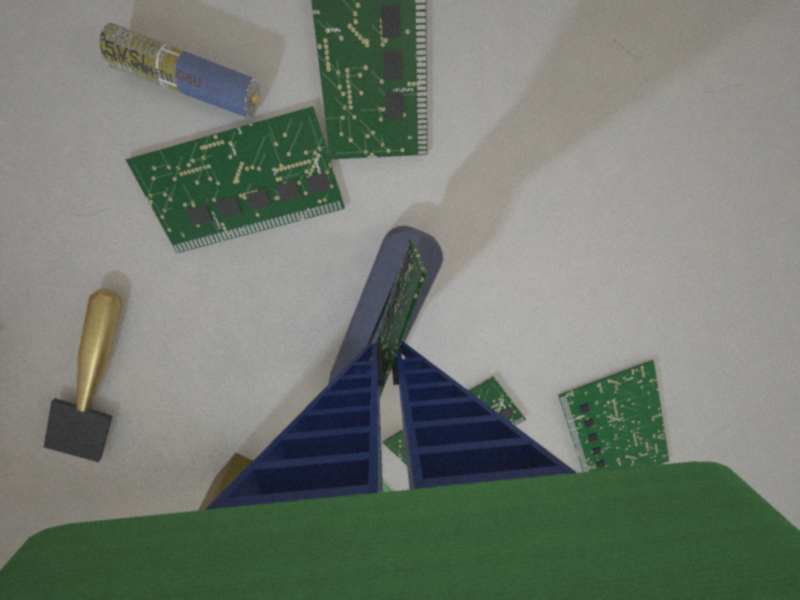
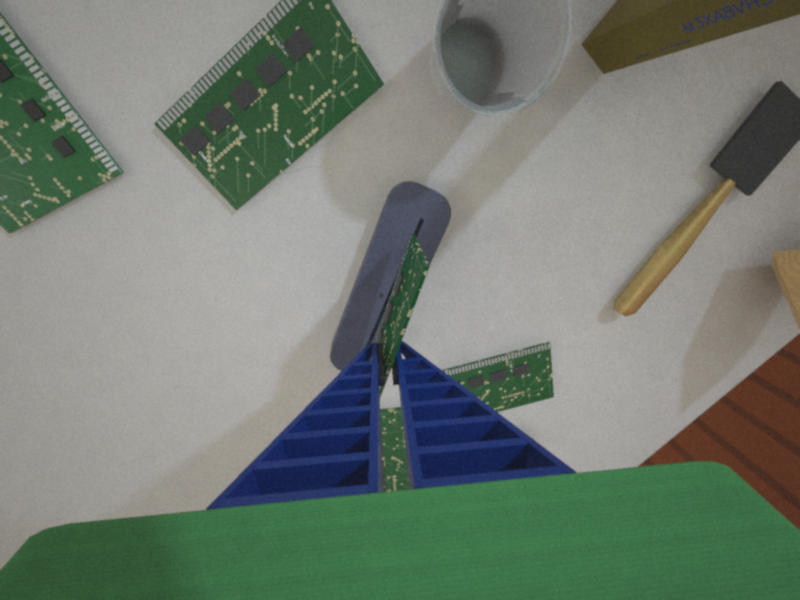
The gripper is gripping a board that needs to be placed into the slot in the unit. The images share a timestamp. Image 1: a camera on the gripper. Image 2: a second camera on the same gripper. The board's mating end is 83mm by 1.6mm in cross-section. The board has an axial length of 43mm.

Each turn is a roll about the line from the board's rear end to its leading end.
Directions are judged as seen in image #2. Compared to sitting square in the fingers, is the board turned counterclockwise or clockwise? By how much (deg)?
clockwise, 21°
